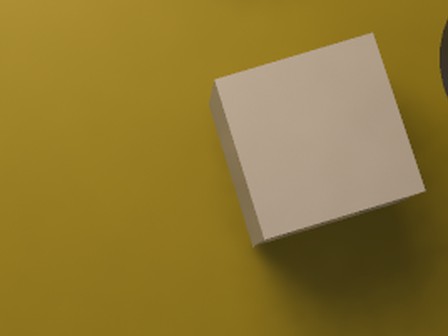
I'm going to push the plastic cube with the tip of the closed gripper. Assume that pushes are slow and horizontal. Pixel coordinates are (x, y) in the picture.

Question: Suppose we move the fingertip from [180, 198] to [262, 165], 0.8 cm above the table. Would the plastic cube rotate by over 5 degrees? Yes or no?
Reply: No
